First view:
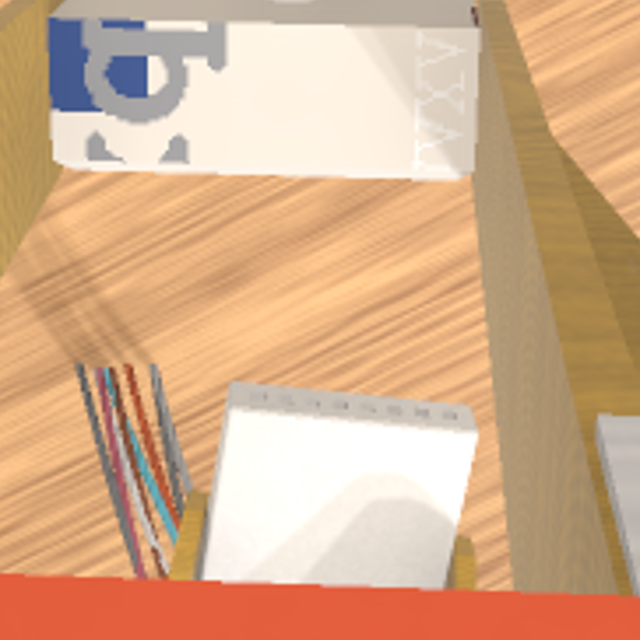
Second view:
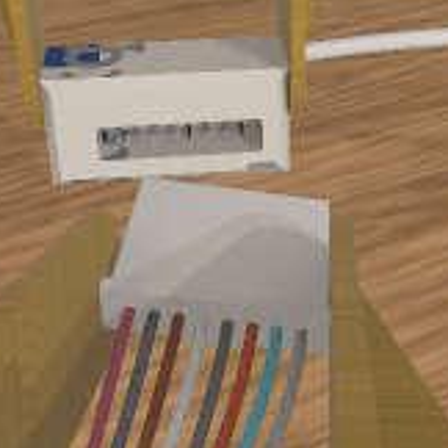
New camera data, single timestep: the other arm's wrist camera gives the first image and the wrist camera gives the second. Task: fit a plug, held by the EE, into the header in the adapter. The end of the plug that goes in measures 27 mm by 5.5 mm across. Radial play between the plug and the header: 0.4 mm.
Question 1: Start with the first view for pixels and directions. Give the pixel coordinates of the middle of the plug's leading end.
(353, 405)

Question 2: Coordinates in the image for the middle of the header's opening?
(291, 141)

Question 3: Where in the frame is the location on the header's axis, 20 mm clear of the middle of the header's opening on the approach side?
(291, 313)

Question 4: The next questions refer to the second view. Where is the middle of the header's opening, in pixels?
(180, 139)

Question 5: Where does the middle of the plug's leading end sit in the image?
(234, 204)

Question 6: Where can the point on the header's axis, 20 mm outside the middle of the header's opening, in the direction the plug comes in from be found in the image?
(184, 200)

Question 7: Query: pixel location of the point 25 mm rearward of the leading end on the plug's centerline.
(217, 309)

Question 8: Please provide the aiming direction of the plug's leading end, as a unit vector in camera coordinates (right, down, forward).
[0.06, -0.52, 0.85]

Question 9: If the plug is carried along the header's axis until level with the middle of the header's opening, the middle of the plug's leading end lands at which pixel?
(222, 116)

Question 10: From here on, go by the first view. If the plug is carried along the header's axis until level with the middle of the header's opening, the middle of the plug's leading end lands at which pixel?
(358, 156)

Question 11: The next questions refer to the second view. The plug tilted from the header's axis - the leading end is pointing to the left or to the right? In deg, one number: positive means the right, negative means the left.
9

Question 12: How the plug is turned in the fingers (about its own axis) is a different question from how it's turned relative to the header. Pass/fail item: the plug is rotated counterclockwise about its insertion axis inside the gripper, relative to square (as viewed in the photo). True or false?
False

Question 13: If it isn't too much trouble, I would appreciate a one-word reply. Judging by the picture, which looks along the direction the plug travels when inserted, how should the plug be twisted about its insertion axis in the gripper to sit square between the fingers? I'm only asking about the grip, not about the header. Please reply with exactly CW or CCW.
CCW

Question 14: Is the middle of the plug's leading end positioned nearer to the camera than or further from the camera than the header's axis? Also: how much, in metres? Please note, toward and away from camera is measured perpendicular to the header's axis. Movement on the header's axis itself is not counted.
nearer, 0.0036 m

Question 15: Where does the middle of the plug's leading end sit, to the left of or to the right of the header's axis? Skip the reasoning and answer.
right

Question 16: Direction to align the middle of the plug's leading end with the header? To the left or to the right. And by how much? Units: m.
left, 0.0073 m

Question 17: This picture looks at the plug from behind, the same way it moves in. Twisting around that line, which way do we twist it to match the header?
Counterclockwise.

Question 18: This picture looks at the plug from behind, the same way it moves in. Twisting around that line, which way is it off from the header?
Clockwise.

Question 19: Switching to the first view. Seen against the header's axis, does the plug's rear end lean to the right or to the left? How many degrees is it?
left, 9°

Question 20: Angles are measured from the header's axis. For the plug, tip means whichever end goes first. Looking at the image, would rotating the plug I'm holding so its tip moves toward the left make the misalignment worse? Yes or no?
No

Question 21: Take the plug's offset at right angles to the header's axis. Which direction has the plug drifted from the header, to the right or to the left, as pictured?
It has drifted to the right.

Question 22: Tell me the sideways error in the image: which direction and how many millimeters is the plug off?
Right, 6.9 mm
